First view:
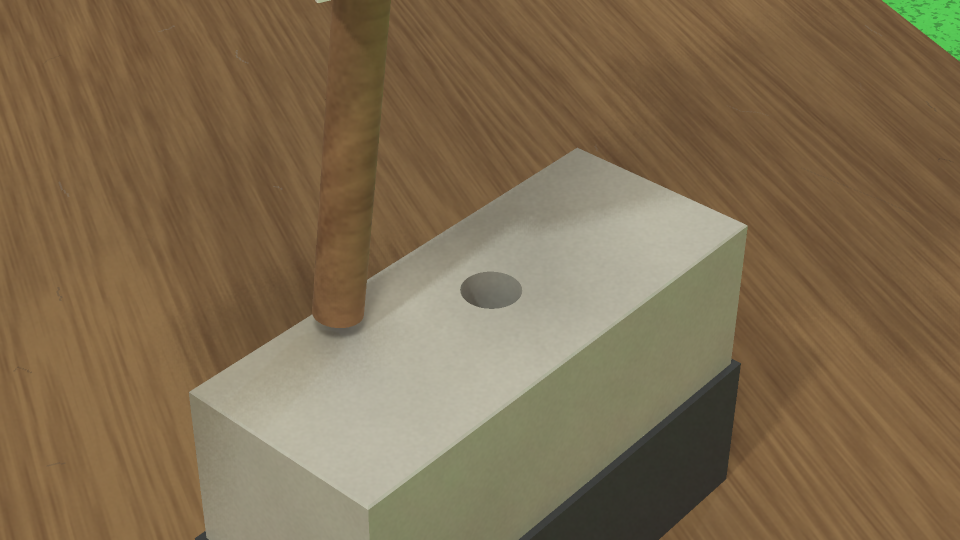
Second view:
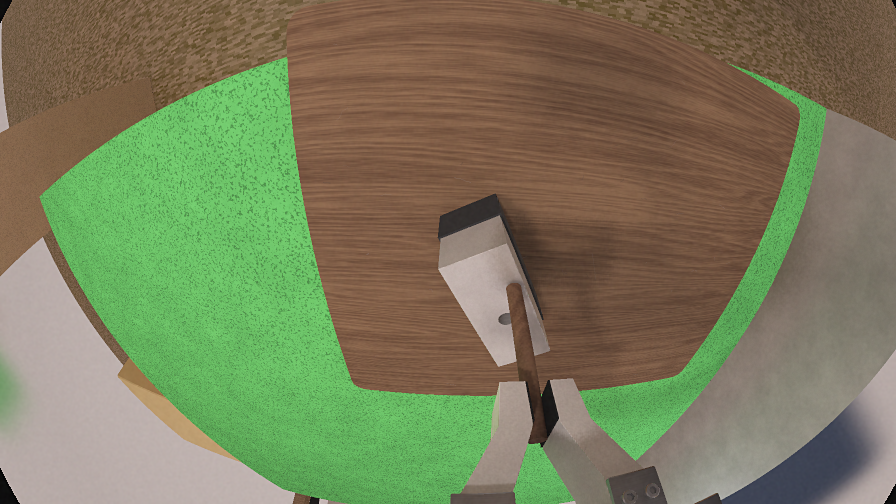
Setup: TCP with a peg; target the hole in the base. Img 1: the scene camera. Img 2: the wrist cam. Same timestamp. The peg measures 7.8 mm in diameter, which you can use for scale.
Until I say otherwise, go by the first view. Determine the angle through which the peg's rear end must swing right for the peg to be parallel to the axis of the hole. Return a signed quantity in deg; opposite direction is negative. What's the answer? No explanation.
-6
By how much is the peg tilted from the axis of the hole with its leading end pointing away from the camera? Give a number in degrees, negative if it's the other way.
-2
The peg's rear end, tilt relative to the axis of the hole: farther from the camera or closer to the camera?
Farther
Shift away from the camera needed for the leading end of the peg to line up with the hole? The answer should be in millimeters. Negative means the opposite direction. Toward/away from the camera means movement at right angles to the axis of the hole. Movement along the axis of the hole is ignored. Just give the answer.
+9
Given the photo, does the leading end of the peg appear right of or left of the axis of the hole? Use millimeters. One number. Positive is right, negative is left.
-23
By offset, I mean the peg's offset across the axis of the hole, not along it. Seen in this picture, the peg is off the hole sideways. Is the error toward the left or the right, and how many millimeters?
Toward the left, 23 mm
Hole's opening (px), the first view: [491, 289]
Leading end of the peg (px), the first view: [338, 312]
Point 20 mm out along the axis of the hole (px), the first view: [492, 181]
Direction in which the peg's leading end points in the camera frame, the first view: [-0.11, 0.83, 0.55]
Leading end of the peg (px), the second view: [513, 288]
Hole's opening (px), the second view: [506, 319]
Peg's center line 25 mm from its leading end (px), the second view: [520, 327]
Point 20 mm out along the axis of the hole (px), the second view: [511, 346]
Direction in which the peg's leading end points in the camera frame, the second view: [0.01, -0.62, 0.78]
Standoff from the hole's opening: 3 mm
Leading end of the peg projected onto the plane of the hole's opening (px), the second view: [512, 284]
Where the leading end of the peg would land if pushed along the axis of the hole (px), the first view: [338, 327]
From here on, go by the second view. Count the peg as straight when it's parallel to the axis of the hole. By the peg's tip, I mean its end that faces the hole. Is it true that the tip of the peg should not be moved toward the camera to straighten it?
Yes
